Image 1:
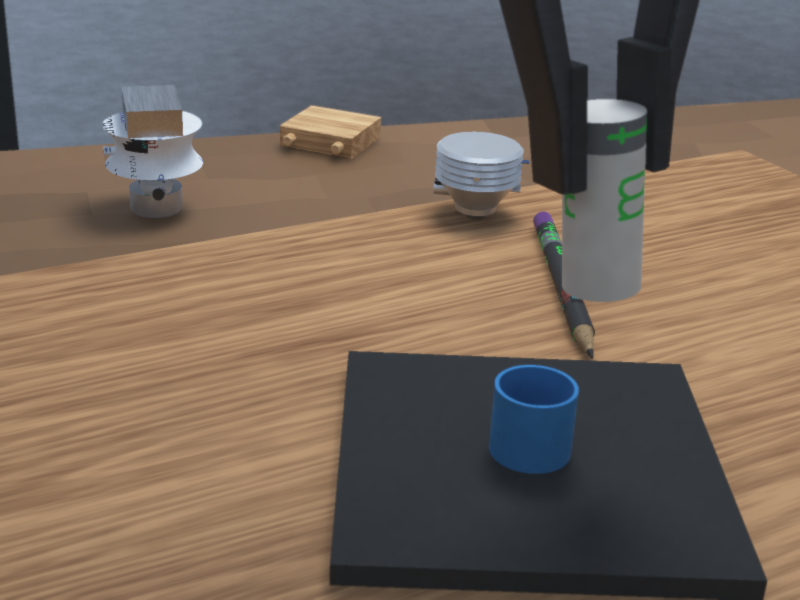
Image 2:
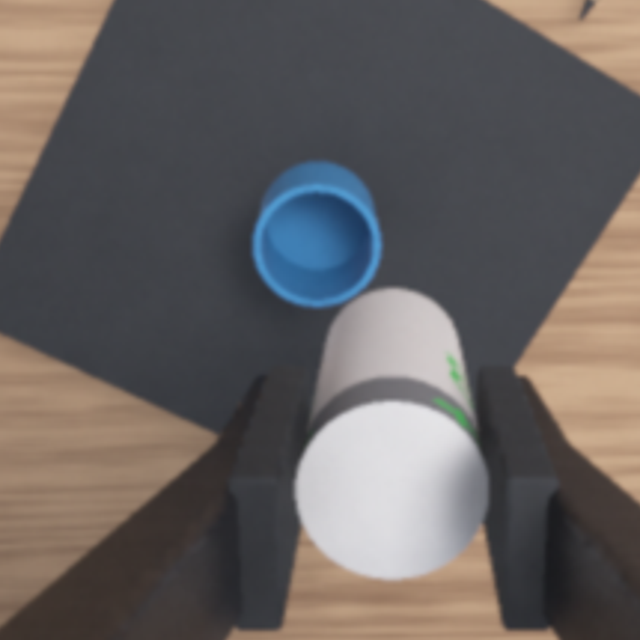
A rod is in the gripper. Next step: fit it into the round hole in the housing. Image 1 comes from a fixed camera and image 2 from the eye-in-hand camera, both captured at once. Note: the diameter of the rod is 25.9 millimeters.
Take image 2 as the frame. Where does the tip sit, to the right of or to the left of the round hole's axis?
right

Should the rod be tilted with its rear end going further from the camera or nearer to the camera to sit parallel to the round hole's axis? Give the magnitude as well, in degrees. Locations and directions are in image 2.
5 degrees further

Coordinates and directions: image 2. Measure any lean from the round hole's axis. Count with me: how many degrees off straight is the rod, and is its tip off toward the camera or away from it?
5 degrees, away from the camera.

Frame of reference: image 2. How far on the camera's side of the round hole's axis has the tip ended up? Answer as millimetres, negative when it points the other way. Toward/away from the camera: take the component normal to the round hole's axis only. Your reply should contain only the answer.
-11

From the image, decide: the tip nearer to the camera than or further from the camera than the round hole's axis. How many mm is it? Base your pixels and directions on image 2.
11 mm further

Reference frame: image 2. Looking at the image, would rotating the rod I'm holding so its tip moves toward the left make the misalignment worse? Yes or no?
No

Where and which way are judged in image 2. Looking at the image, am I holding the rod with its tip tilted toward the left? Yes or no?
No

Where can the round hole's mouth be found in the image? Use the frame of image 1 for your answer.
[536, 385]

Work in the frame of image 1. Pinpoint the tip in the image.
[601, 285]

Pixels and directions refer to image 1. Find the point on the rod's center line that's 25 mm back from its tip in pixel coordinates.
[602, 214]

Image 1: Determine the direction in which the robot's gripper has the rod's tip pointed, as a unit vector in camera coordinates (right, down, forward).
[0.05, 0.91, 0.42]

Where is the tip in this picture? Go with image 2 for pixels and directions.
[392, 353]

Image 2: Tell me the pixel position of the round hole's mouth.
[317, 246]

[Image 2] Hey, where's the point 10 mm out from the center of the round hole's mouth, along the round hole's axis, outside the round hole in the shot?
[317, 259]

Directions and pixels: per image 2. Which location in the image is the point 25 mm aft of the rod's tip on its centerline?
[392, 399]

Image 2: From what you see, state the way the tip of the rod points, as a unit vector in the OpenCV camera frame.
[0.00, -0.24, 0.97]

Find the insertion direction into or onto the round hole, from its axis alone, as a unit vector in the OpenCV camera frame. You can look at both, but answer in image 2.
[-0.07, -0.32, 0.95]

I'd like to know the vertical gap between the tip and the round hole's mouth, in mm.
40

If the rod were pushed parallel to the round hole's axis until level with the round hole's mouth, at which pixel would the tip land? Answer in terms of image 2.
[380, 287]

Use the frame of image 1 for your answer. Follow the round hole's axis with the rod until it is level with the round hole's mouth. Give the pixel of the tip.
[588, 390]

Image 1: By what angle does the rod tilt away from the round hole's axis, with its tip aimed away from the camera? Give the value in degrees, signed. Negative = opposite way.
-1

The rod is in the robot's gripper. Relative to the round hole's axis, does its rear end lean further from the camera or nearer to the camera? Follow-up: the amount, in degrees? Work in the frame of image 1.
1 degree further
